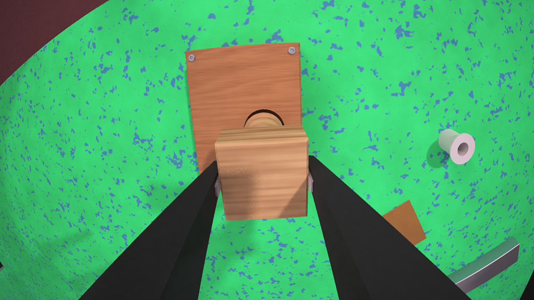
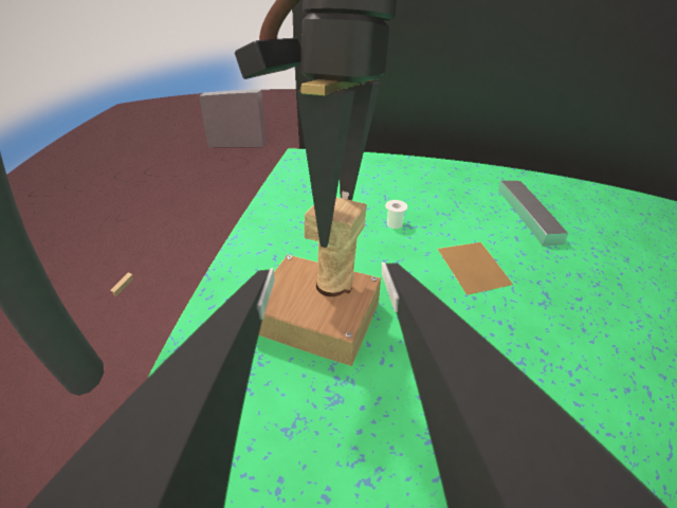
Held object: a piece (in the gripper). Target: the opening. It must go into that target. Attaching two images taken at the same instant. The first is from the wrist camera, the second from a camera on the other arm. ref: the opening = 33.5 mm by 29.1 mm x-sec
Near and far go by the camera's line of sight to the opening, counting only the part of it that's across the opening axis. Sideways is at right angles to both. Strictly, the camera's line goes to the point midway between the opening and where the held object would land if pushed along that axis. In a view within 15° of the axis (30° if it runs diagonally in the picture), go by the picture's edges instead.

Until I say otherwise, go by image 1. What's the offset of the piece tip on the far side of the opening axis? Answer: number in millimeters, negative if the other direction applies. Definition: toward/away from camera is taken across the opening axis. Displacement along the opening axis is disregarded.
0.7
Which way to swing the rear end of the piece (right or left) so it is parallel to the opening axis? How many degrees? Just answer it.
6° left
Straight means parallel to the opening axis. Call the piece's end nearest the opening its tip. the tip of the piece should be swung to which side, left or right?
right
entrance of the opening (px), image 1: (264, 129)
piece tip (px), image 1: (263, 131)
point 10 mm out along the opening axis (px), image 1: (262, 133)
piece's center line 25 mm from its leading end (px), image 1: (263, 143)
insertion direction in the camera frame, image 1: [0.08, -0.33, 0.94]
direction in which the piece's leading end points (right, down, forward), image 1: [-0.03, -0.36, 0.93]
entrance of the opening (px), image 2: (331, 285)
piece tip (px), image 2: (332, 282)
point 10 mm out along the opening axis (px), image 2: (331, 277)
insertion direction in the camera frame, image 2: [0.01, 0.77, 0.64]
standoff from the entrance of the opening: 4.0 mm
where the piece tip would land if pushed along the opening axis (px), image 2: (332, 285)
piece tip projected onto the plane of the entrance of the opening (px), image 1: (264, 130)
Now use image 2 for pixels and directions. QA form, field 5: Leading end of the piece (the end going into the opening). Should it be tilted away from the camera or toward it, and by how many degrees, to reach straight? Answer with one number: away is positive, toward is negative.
5°
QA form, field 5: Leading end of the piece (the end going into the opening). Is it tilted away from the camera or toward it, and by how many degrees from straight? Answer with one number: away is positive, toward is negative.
-5°
